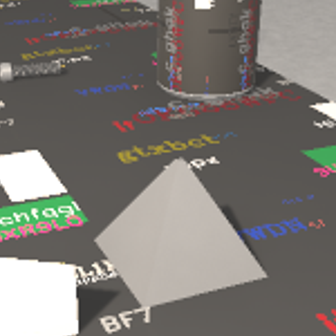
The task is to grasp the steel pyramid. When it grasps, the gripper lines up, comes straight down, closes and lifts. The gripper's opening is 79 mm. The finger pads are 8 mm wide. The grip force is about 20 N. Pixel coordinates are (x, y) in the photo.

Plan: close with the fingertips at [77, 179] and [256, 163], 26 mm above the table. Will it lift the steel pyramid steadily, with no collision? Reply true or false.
false
